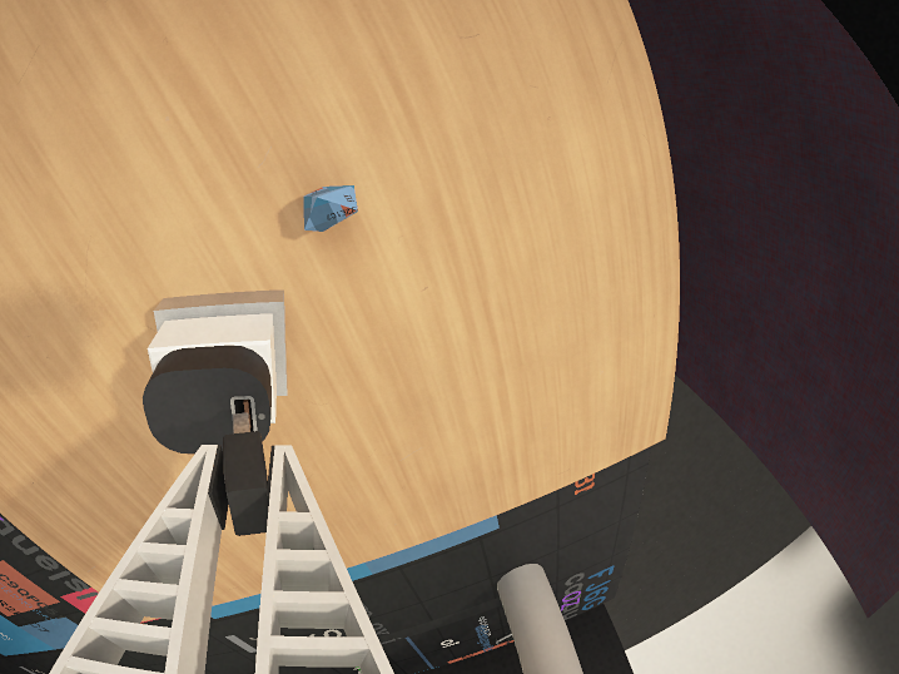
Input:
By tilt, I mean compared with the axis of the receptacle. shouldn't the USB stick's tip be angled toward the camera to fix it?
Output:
yes
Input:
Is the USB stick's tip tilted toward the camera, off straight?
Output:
No.
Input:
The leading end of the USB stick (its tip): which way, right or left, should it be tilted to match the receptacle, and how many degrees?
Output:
Right, 7.3°
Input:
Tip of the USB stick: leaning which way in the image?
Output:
Left
